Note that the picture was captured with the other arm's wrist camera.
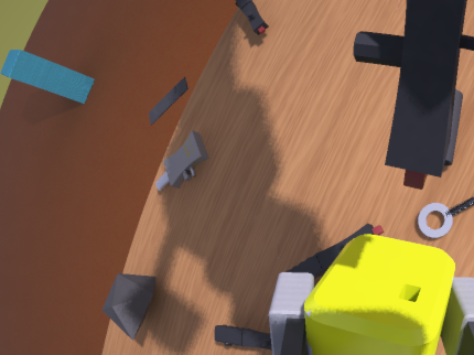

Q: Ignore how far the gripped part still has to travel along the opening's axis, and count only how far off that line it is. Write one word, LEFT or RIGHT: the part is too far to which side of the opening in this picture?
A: LEFT

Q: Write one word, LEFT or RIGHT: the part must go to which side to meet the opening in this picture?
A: RIGHT

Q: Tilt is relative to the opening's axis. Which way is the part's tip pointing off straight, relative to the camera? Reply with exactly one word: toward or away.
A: away

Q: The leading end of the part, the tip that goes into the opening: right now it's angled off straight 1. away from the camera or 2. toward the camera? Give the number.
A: 1

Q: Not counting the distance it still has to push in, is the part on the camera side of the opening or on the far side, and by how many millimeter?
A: On the camera side, 5.1 mm.

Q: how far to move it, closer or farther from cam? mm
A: farther, 5.1 mm

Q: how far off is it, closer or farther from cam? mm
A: closer, 5.1 mm

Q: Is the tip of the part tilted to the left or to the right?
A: The tip is tilted to the left.

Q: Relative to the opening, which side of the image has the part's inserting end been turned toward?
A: Left

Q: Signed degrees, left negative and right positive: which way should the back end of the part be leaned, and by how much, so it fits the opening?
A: -3°
